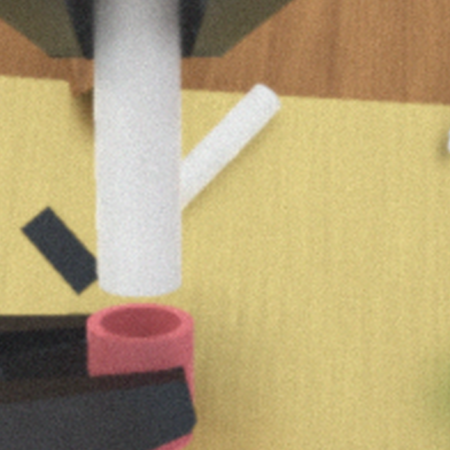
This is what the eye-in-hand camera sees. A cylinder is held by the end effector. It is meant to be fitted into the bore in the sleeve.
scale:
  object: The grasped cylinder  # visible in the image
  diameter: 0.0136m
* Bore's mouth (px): (140, 321)
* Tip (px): (140, 282)
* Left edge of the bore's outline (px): (99, 321)
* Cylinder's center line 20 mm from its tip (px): (138, 163)

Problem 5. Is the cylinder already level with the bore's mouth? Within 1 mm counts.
No
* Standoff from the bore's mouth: 10.6 mm
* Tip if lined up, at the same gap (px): (139, 265)
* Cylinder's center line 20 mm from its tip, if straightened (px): (138, 163)

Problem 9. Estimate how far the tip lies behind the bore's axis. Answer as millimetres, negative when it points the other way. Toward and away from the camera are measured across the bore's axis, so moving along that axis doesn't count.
-8.7

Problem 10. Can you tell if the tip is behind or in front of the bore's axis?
In front

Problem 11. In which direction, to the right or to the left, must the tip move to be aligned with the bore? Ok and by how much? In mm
0.0 mm
